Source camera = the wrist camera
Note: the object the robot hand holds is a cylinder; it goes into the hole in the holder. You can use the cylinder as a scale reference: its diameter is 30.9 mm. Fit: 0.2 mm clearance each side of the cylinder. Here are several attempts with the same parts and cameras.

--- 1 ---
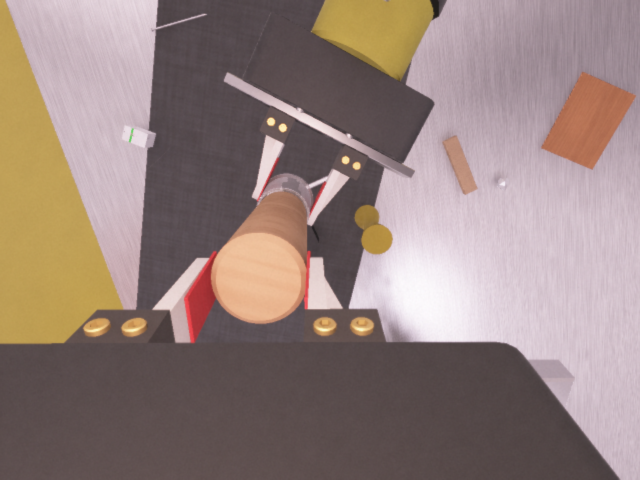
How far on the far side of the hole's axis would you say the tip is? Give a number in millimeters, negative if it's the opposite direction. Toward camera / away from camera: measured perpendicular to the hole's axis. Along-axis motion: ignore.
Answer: 0.0
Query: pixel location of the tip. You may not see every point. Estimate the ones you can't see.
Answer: [281, 215]
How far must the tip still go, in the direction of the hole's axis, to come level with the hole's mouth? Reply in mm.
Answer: 3.5 mm

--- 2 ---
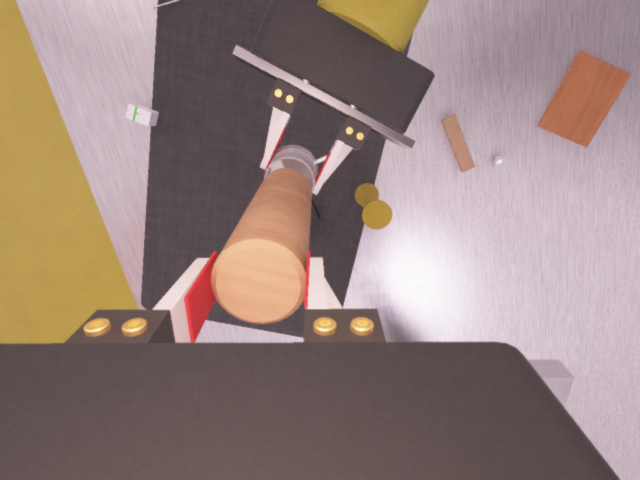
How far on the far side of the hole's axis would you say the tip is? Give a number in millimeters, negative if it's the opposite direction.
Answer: -0.2
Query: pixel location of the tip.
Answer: [286, 192]
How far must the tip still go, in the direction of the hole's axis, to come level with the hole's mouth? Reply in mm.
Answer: 22.1 mm

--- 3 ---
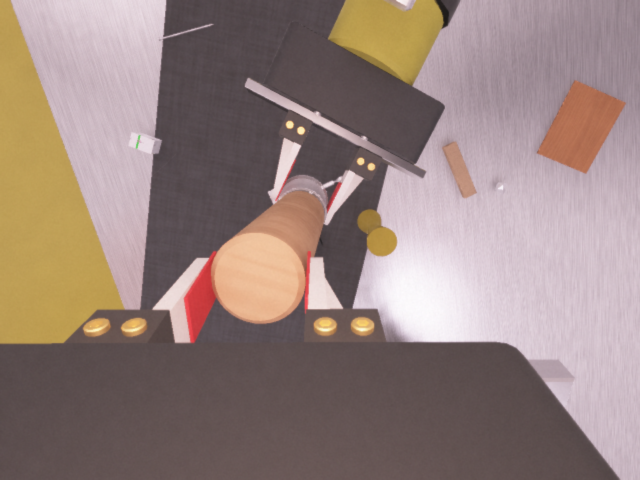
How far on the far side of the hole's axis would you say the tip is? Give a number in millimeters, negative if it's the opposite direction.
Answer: -2.4
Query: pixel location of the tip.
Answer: [299, 215]
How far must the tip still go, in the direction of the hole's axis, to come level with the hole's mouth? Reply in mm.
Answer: 12.4 mm

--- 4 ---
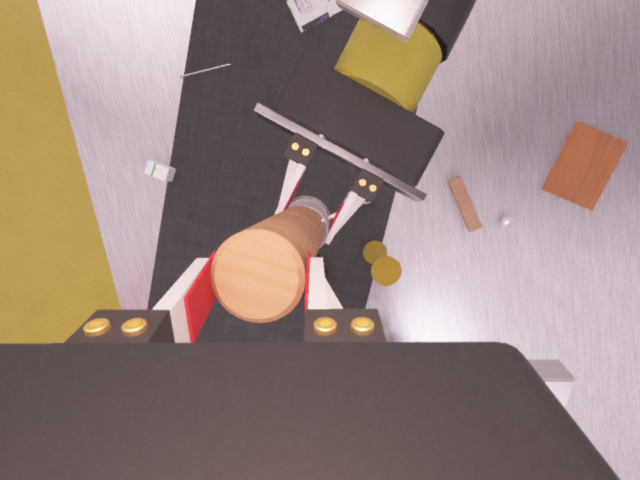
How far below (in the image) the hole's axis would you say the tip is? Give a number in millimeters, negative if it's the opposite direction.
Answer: -4.1
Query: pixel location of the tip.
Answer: [299, 230]
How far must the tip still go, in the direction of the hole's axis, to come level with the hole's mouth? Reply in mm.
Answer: Unclear from nearly end-on: about 0 to 24 mm. A look from the side would help.
